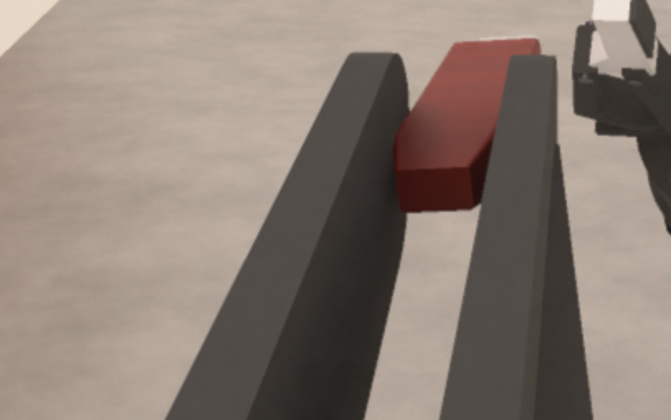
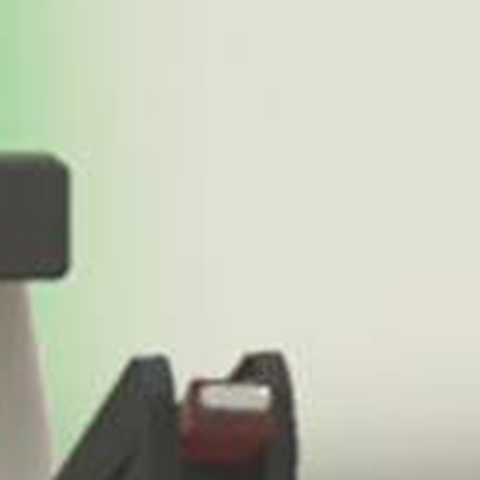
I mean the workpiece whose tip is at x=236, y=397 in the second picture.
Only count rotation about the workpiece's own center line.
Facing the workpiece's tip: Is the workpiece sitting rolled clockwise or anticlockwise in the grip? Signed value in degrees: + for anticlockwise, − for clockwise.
-6.0
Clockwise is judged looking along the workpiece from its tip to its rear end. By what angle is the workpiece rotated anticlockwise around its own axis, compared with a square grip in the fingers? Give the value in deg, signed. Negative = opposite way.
-6.0
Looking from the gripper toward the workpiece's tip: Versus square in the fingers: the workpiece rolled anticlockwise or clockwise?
anticlockwise
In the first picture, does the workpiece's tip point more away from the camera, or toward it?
away
